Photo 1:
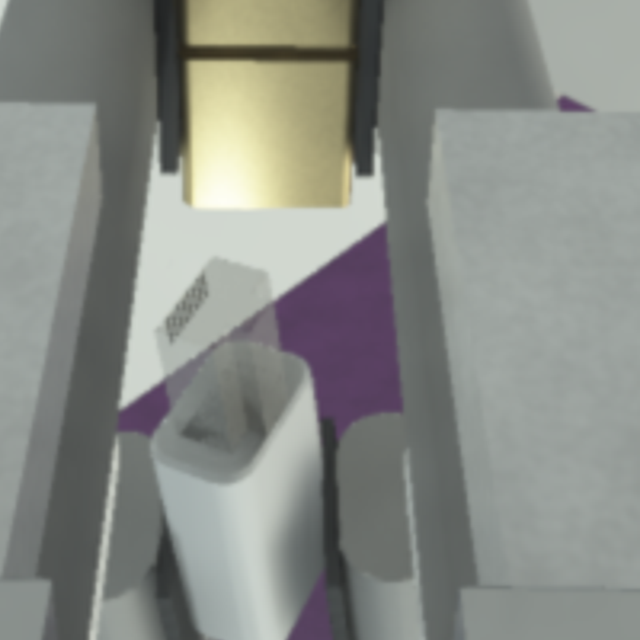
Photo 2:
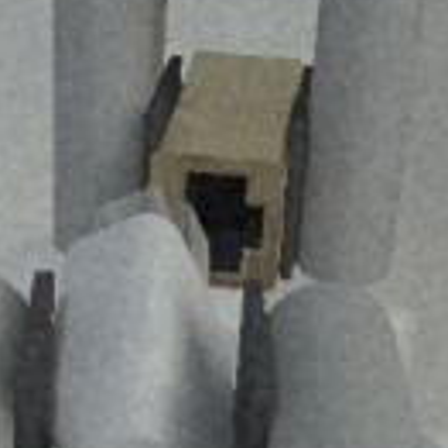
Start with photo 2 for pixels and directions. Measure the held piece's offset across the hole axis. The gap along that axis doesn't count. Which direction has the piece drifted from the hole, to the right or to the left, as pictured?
It has drifted to the left.
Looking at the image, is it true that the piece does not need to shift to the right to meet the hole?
No
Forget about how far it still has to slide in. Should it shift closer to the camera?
No
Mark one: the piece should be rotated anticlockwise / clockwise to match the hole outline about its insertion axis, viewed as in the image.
clockwise
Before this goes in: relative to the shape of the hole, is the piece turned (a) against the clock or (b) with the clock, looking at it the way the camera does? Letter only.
a
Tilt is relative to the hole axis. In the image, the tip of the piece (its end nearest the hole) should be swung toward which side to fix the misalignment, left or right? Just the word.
right
